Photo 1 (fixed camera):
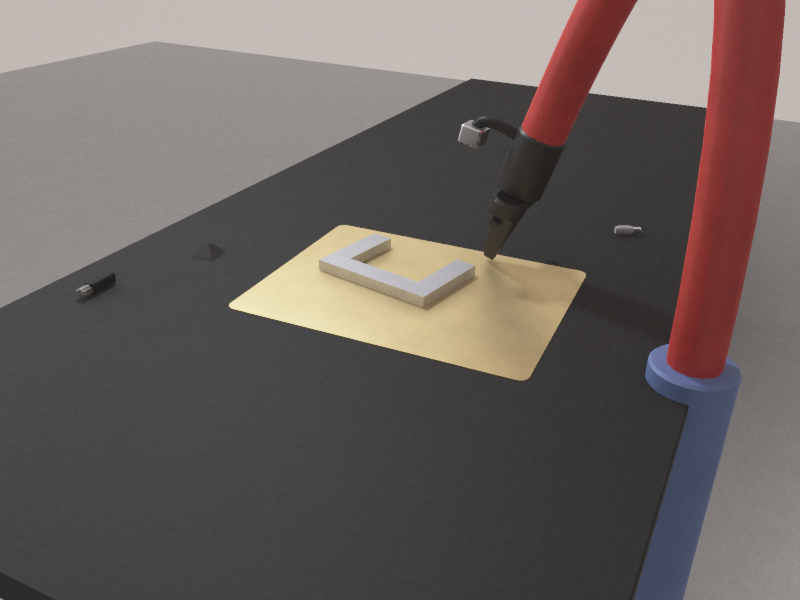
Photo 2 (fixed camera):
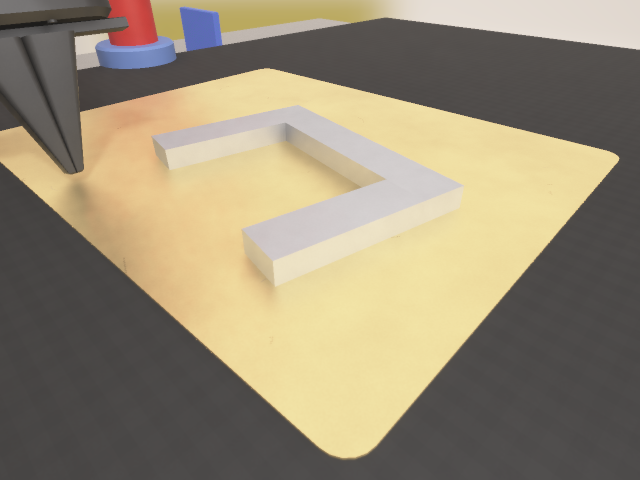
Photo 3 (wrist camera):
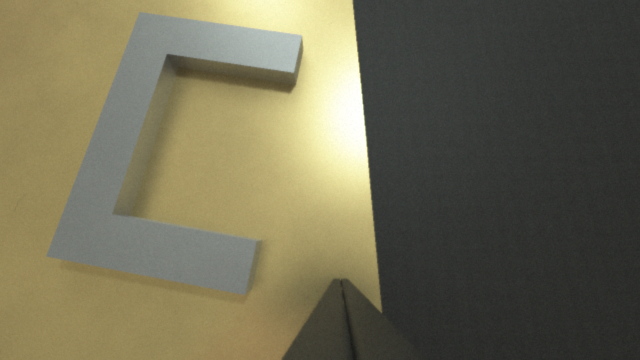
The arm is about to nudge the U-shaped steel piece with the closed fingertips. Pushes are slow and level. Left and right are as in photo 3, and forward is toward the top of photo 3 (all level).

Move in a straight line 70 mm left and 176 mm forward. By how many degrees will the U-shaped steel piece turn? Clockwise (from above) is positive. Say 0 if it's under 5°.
-21
